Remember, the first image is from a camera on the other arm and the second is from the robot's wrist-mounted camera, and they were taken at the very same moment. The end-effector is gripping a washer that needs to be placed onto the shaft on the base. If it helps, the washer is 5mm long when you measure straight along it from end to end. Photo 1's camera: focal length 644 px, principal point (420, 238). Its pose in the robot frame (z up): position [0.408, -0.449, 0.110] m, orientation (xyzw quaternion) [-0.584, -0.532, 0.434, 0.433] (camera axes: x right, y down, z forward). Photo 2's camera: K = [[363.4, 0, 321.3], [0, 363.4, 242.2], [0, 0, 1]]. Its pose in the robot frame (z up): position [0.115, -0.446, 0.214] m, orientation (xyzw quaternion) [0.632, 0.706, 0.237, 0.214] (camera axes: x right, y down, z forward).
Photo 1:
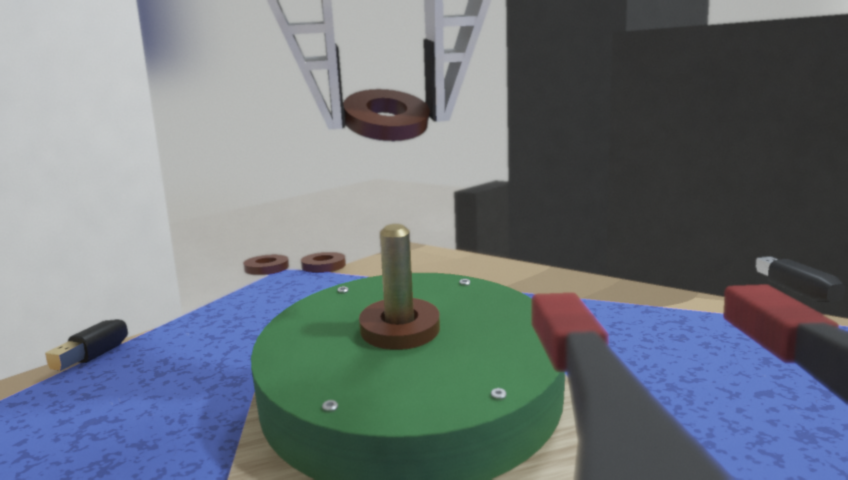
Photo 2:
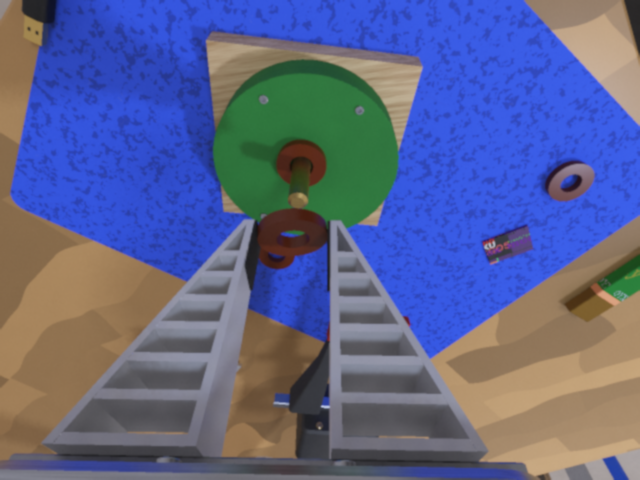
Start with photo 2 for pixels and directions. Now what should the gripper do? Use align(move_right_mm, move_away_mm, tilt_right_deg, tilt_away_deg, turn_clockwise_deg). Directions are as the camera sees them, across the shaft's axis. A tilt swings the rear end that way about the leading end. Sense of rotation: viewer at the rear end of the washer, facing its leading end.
align(1.1, 12.0, -8, -15, 0)
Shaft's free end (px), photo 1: (394, 227)
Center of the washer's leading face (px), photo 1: (385, 122)
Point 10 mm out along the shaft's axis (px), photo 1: (392, 197)
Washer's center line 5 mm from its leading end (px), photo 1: (386, 107)
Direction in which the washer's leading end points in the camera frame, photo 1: [-0.10, 0.81, 0.58]
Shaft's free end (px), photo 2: (297, 202)
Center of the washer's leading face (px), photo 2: (292, 227)
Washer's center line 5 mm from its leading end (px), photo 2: (293, 238)
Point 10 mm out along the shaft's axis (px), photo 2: (296, 216)
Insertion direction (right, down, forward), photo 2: [0.02, -0.70, 0.72]
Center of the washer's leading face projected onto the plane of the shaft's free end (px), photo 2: (297, 182)
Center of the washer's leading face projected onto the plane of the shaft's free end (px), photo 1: (391, 214)
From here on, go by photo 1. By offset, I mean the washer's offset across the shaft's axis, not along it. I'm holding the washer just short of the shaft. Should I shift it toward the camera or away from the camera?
I should shift it toward the camera.
